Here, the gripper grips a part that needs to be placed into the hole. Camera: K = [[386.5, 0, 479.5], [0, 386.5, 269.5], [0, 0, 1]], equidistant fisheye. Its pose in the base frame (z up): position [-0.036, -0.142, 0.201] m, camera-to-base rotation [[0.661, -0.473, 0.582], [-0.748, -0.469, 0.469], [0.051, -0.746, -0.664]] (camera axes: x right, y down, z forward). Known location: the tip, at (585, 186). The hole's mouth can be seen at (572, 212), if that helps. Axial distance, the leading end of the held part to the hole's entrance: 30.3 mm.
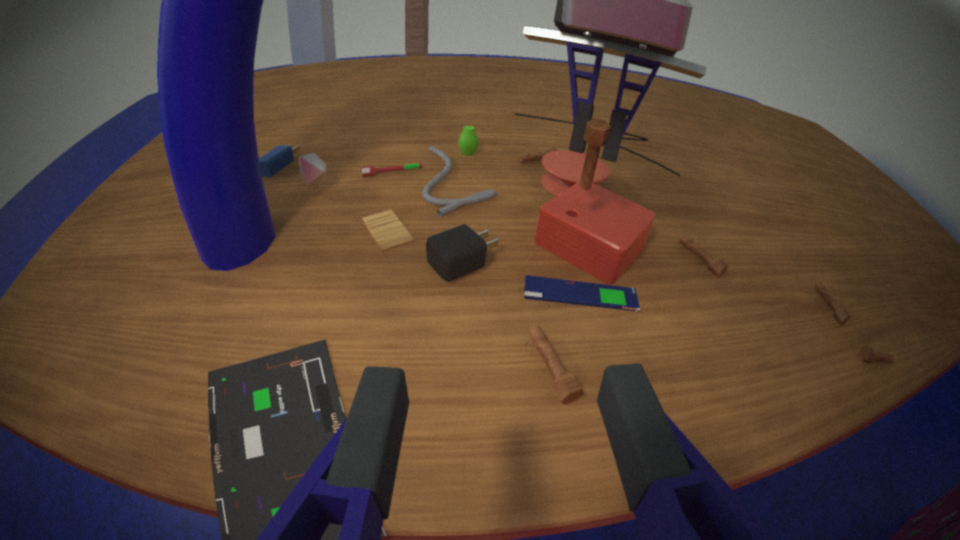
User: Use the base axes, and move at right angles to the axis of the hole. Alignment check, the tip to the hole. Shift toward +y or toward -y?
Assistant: +y
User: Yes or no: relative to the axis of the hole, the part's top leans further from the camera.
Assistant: no
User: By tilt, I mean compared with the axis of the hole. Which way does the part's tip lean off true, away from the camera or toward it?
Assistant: Away
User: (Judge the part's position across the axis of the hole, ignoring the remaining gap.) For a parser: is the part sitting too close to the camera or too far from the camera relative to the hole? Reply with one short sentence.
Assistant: It is too close to the camera.
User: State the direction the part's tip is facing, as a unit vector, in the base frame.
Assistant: [0.17, 0.08, -0.98]
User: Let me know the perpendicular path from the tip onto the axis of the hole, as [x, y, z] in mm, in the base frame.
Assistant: [7.7, 8.6, 0.0]
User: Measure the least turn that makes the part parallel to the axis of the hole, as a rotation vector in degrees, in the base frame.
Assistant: [-4, 10, 0]
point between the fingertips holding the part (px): (592, 155)
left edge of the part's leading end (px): (579, 184)
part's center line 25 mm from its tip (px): (591, 157)
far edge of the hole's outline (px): (573, 209)
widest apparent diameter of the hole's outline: 12 px
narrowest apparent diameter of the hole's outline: 6 px
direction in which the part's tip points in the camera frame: [0.01, 0.61, 0.79]
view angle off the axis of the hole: 59 degrees
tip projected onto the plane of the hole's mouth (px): (577, 221)
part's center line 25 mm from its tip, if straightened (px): (592, 153)
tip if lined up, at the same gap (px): (579, 178)
